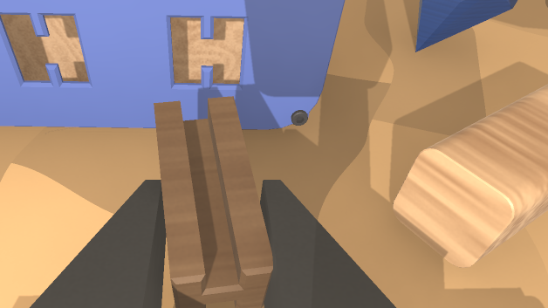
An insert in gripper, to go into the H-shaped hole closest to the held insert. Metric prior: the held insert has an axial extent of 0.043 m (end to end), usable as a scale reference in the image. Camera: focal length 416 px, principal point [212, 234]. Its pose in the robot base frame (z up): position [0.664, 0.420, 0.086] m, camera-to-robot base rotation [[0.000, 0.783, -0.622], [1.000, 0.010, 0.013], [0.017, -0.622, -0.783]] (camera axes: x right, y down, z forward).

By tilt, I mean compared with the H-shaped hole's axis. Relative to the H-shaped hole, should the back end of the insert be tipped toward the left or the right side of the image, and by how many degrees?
Toward the left side, 8 degrees
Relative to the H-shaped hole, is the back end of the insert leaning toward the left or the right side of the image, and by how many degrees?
Toward the right side, 8 degrees
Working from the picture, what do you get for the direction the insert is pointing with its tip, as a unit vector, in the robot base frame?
[-0.98, -0.14, 0.12]
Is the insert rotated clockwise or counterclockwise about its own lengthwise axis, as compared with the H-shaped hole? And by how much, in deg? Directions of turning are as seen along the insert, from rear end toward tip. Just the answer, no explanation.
counterclockwise, 1°
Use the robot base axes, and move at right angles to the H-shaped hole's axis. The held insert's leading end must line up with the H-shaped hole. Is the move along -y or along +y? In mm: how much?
+y, 2.6 mm
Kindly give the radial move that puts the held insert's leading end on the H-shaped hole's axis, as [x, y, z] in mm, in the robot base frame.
[0.0, 2.6, 0.0]
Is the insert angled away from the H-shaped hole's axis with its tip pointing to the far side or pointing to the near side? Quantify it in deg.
near side, 7°
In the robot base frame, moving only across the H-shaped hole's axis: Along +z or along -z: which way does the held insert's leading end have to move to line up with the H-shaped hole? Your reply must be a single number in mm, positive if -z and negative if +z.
0.0
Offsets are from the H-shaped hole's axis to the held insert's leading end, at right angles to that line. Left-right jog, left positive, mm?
-2.6 mm
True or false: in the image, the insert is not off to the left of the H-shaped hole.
False
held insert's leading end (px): [194, 126]
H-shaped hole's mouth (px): [207, 55]
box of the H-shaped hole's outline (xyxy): [170, 19, 244, 87]
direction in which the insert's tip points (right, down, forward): [-0.14, -0.84, 0.52]
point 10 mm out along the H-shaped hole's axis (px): [206, 74]
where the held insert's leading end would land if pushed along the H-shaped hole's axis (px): [197, 55]
